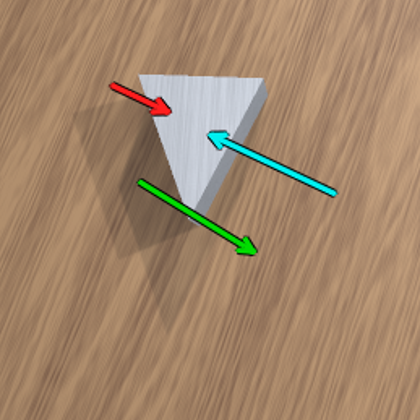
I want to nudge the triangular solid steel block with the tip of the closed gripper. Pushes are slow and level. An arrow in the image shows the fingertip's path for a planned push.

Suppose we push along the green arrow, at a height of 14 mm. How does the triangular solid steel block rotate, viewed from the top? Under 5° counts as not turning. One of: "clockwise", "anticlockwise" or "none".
anticlockwise
